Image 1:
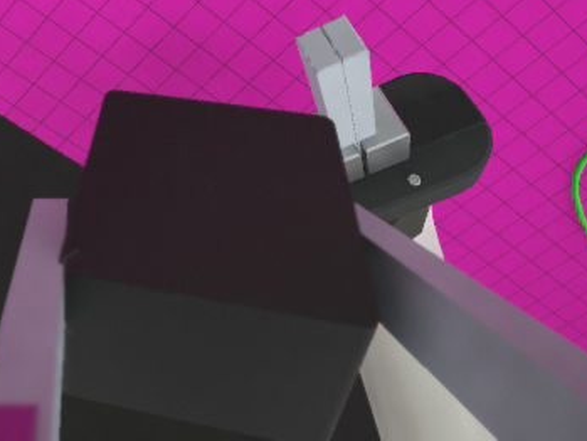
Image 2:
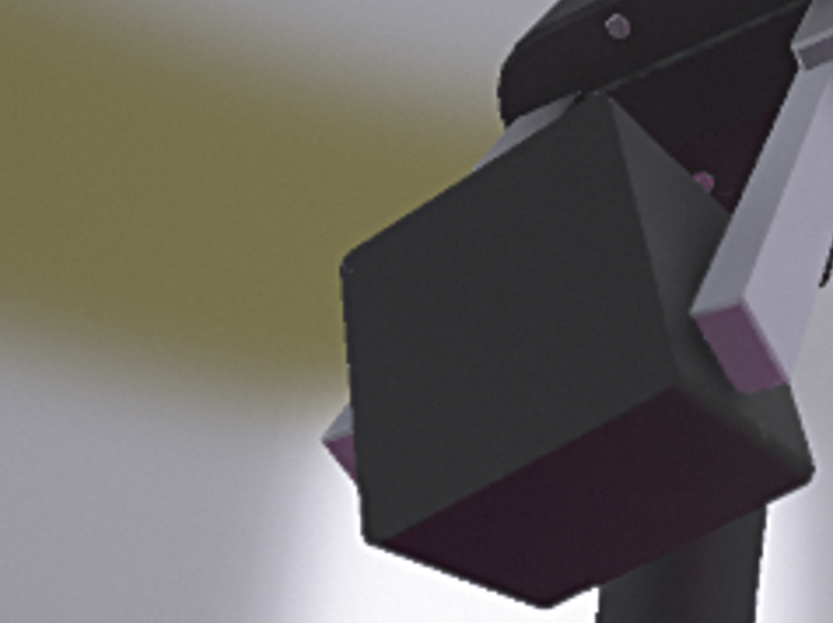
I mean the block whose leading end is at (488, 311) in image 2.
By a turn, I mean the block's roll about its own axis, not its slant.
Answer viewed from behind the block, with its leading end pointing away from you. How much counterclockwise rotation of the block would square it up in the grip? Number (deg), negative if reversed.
12

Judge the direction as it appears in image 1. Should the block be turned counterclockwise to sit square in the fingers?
yes

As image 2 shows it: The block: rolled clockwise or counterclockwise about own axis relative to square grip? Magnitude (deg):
12° counterclockwise

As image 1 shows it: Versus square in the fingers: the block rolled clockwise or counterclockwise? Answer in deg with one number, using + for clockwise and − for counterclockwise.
12
